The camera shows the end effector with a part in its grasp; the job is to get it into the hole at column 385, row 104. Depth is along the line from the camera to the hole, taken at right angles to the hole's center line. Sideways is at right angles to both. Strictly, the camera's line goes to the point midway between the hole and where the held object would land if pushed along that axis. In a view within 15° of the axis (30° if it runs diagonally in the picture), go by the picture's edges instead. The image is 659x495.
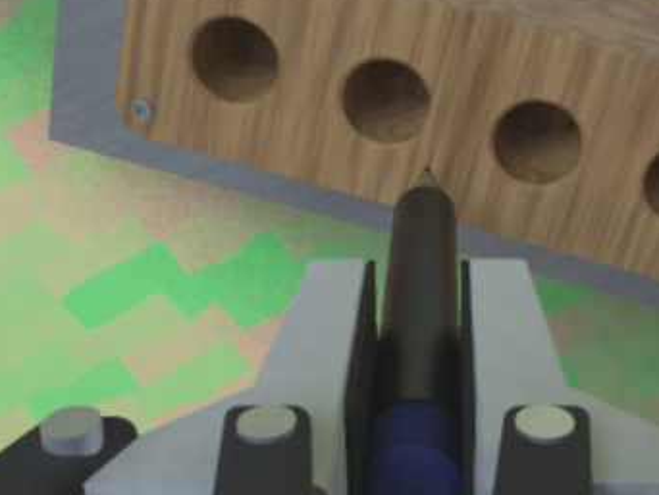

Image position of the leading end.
(427, 169)
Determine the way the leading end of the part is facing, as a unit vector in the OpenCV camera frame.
[0.00, -0.35, 0.94]
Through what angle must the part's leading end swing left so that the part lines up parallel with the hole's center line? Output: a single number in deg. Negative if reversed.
-5.2
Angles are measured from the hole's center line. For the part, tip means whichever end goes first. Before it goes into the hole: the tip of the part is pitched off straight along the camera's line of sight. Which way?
Away from the lens
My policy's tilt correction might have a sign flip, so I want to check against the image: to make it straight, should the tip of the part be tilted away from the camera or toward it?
The tip should be tilted toward the camera.
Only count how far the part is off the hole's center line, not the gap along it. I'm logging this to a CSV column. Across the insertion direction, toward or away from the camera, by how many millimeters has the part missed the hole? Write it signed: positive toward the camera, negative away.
-4.2
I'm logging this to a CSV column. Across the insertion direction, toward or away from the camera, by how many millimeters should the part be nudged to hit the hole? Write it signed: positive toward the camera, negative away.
4.2
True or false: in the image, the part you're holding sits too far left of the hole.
False
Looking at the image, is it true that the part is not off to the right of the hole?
No
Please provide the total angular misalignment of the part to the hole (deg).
8.5
